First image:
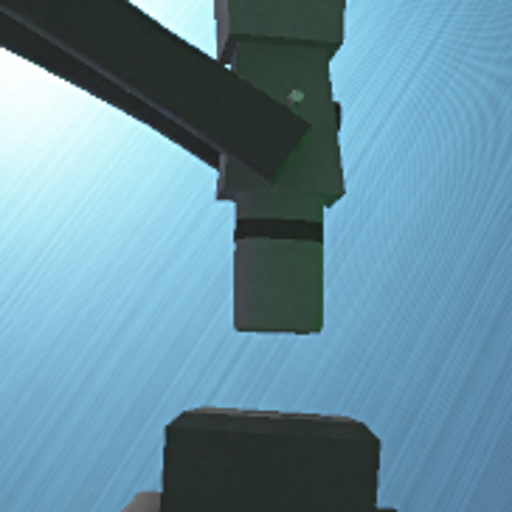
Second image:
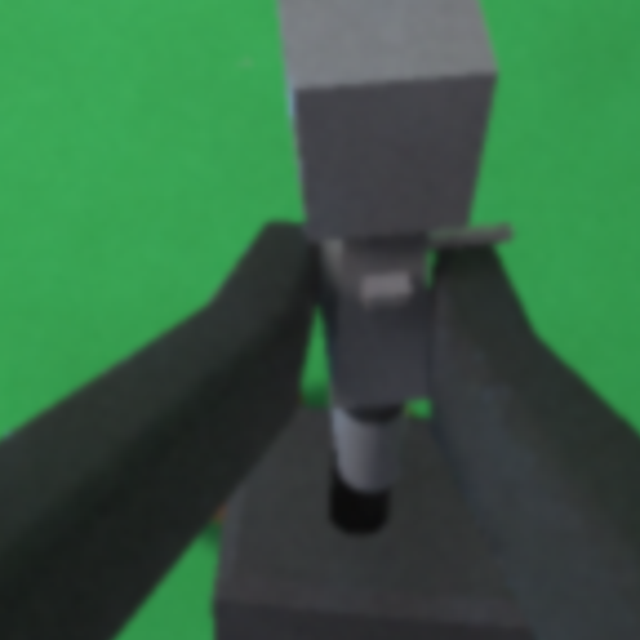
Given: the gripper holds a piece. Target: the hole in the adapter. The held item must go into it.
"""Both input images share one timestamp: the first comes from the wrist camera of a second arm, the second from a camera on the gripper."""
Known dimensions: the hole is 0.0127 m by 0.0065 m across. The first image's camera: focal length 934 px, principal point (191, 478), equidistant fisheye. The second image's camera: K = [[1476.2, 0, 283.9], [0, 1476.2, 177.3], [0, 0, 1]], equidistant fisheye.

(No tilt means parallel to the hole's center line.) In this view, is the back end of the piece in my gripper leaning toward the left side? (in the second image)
Yes

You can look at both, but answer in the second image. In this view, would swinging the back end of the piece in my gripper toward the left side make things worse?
Yes

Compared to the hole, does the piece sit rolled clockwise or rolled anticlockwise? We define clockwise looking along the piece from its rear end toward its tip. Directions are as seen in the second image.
Anticlockwise

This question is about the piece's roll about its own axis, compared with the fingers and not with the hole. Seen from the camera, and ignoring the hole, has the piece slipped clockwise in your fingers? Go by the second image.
No

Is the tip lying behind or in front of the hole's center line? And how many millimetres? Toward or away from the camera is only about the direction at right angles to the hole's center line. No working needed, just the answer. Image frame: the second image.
2 mm in front

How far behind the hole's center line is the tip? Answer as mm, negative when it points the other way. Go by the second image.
-2

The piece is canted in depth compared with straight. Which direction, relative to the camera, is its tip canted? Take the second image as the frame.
Away from the camera
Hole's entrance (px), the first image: (286, 414)
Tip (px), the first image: (278, 331)
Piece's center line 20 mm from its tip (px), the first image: (279, 189)
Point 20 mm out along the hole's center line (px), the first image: (295, 268)
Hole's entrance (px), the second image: (361, 484)
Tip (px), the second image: (366, 439)
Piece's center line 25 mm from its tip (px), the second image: (371, 282)
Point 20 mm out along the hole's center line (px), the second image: (373, 369)
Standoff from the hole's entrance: 11 mm
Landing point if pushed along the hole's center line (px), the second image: (360, 500)
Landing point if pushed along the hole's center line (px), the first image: (272, 413)

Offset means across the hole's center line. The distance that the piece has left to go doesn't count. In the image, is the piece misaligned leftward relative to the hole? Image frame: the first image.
Yes

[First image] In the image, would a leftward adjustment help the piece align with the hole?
No
